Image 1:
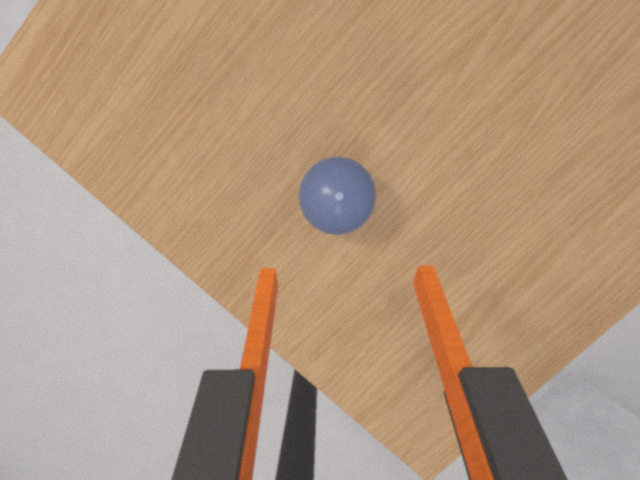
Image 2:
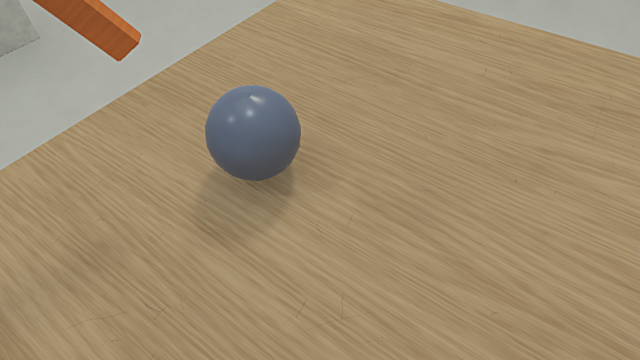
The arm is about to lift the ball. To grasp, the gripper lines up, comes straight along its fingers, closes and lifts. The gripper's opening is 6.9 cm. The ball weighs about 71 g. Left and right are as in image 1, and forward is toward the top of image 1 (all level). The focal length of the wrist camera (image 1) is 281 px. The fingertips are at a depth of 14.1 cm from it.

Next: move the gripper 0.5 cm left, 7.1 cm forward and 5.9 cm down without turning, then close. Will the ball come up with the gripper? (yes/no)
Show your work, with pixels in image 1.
Open fingertips: (281, 149) and (384, 146)
Their height above the table: 5.9 cm
Way in: clear.
Between the pads: nothing. They close 0.7 cm to the side of it.
Answer: no

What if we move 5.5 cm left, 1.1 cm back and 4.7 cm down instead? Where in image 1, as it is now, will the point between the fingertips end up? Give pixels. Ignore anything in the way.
(259, 270)

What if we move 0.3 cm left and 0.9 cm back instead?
(339, 292)

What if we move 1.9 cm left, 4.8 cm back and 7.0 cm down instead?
(313, 310)

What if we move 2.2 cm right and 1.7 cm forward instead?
(390, 240)

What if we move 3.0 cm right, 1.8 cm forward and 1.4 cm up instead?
(416, 243)

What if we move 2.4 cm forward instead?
(346, 227)

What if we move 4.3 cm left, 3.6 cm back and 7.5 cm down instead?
(282, 293)
